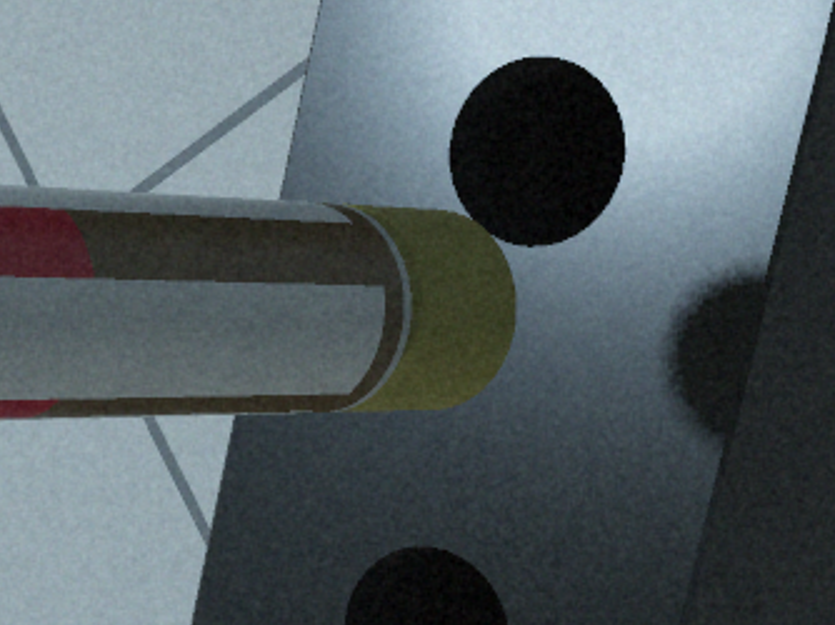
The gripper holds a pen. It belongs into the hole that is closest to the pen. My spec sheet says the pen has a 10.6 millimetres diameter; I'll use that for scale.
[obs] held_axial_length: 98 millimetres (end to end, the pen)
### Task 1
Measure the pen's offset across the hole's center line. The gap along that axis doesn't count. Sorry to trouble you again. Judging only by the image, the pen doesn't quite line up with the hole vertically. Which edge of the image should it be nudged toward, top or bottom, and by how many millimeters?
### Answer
Top, 9.1 mm

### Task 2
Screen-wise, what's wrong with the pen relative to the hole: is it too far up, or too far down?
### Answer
It's too far down on the screen.

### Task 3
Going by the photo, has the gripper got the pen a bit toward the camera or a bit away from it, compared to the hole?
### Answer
A bit toward the camera, 5.2 mm.

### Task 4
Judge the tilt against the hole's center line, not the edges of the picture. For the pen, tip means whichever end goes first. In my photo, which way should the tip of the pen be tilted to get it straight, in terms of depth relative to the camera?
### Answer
Away from the camera

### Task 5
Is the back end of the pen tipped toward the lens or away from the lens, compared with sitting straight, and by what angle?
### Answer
Away from the lens, 10°

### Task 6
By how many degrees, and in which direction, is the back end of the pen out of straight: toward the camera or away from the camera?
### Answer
10°, away from the camera
